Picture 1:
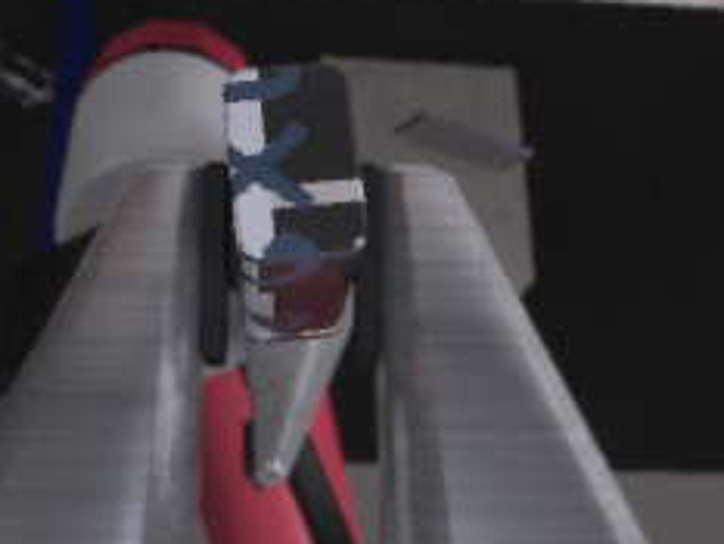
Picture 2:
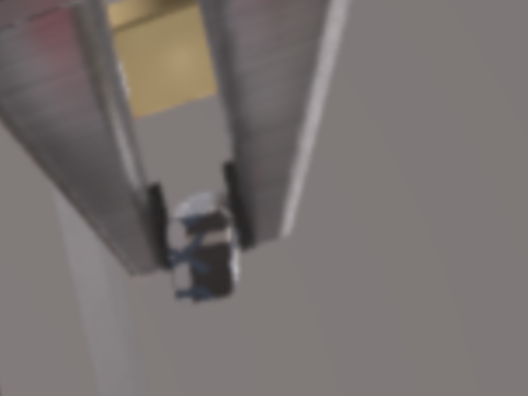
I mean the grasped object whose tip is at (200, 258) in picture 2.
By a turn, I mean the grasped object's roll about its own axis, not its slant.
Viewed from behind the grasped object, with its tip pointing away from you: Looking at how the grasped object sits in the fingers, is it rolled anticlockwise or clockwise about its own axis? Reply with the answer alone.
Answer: anticlockwise
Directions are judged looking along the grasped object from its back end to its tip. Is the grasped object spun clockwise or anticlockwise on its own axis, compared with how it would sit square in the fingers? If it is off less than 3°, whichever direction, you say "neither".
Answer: anticlockwise
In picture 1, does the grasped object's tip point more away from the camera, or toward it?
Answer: away
